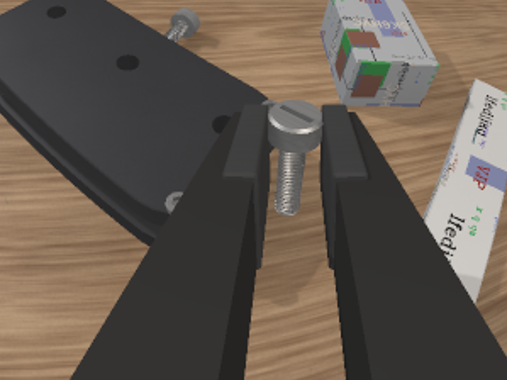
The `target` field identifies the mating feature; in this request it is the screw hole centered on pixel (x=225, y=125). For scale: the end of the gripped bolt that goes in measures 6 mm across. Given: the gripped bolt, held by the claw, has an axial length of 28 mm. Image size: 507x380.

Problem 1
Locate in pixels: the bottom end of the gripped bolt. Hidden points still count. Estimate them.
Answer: (286, 207)
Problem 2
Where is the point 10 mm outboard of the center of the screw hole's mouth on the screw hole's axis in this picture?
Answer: (228, 100)
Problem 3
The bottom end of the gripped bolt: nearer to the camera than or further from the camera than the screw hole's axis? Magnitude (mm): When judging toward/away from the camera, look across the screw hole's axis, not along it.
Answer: 24.2 mm nearer
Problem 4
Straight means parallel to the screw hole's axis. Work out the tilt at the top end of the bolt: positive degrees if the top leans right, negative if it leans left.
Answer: -7°
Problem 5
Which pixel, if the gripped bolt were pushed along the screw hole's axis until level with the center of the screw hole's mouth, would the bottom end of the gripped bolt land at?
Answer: (284, 213)
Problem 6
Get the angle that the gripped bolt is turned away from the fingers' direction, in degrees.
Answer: 75
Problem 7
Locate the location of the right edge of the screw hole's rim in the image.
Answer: (238, 128)
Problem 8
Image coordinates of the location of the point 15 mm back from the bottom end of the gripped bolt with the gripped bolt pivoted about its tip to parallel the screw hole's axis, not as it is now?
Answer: (299, 171)
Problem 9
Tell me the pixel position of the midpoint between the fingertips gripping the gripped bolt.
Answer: (295, 144)
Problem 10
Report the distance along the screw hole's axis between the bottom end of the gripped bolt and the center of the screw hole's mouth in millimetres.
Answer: 2.8 mm
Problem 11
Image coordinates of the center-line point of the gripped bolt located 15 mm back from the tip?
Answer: (291, 161)
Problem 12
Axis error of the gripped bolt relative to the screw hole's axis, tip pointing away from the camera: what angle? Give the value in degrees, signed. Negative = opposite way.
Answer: -10
